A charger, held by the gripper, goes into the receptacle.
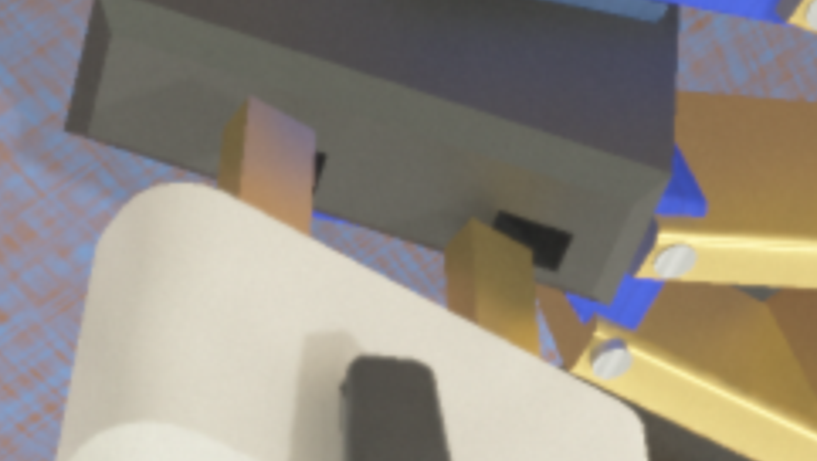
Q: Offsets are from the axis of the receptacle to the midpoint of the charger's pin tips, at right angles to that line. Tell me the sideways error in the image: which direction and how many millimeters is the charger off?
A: Left, 2.3 mm
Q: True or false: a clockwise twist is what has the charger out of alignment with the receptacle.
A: True
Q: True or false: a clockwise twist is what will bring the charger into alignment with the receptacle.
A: False
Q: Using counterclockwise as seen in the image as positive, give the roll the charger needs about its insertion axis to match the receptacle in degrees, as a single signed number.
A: 19
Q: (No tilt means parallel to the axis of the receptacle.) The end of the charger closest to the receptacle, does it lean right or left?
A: It leans left.
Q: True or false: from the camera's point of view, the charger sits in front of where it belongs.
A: True
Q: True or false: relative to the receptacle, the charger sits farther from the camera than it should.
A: False
